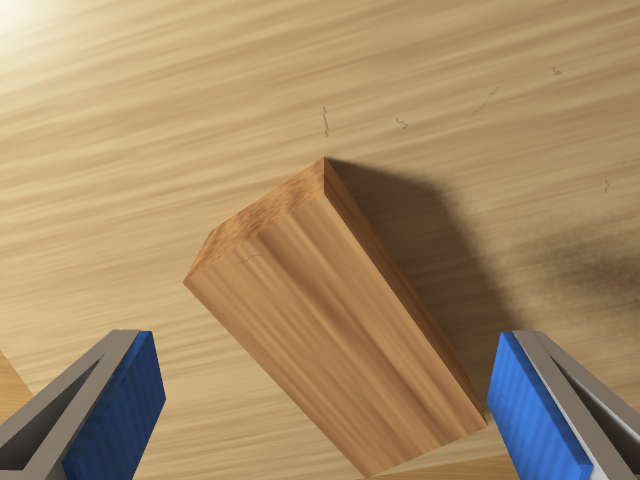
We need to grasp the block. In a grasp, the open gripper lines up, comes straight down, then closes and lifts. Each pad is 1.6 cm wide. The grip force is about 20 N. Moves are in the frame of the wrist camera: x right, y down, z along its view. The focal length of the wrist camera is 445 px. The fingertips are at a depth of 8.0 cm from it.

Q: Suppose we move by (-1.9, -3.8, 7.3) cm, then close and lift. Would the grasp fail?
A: Yes

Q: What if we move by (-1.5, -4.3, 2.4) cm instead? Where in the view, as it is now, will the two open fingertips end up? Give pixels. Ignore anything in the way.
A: (134, 153) and (389, 152)

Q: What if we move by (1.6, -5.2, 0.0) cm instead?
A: (246, 78) and (579, 76)

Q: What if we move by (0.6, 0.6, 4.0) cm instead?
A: (235, 345) and (457, 346)
